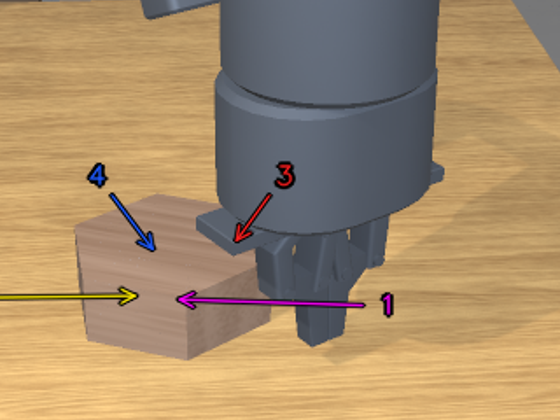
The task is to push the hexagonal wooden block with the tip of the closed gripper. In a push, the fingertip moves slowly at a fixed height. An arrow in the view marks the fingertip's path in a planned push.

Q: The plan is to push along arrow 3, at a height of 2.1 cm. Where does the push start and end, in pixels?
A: From (269, 195) to (236, 240)

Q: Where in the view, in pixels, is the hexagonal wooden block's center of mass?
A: (171, 272)

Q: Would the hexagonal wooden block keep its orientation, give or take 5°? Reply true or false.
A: false
